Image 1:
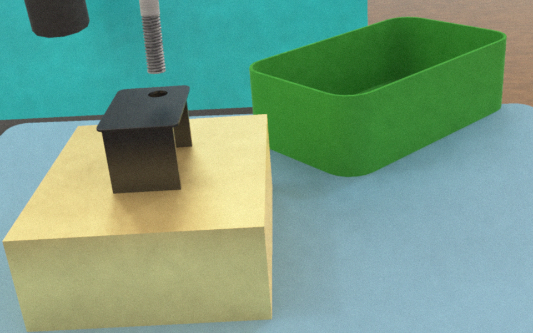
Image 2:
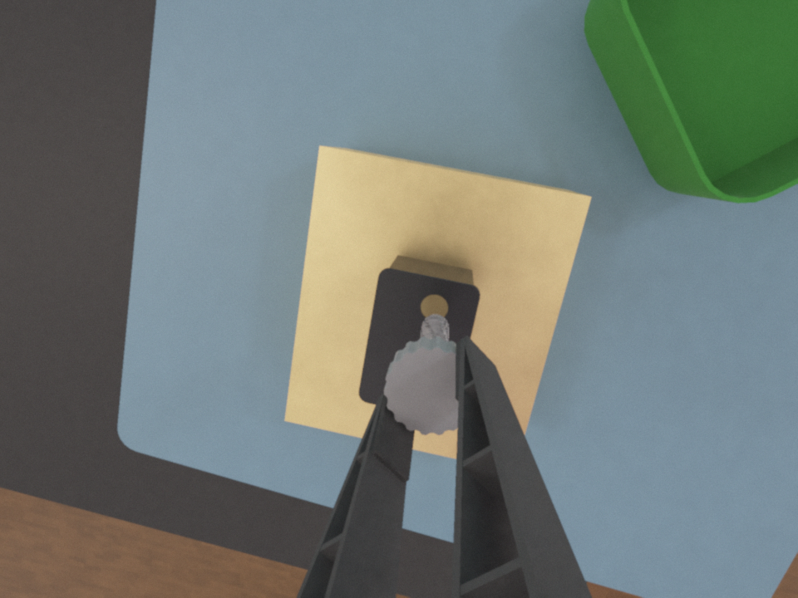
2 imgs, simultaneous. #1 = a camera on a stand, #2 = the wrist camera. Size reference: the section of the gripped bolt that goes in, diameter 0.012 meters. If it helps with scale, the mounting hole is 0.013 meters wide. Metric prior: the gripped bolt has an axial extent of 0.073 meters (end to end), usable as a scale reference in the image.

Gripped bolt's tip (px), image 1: (156, 71)
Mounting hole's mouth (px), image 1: (157, 93)
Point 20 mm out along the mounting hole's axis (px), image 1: (153, 64)
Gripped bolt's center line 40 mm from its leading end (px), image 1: (149, 8)
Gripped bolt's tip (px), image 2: (435, 326)
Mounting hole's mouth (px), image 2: (434, 307)
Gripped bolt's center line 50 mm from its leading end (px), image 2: (432, 366)
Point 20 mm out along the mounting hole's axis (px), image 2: (431, 320)
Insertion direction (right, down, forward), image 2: [0.11, -0.26, 0.96]
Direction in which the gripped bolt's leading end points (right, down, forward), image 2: [0.08, -0.21, 0.97]
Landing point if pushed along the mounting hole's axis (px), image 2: (436, 315)
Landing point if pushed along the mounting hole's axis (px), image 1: (160, 95)
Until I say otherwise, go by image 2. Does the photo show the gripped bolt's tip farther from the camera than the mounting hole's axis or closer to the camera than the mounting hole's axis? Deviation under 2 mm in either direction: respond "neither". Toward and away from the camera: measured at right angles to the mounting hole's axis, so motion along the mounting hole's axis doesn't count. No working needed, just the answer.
Farther
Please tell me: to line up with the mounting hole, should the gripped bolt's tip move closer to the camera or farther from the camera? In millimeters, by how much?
Closer, 3.6 mm
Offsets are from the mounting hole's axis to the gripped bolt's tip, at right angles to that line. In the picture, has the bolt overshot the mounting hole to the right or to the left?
It has overshot to the right.
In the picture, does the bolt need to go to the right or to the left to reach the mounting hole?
It needs to go to the left.
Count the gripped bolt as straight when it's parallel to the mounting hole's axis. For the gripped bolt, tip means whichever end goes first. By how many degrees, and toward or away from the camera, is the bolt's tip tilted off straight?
3 degrees, away from the camera.
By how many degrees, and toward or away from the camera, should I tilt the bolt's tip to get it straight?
3 degrees, toward the camera.
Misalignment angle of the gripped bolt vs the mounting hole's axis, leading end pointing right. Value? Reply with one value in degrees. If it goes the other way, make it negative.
-1
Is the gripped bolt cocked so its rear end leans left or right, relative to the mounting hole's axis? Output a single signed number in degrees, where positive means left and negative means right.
-1
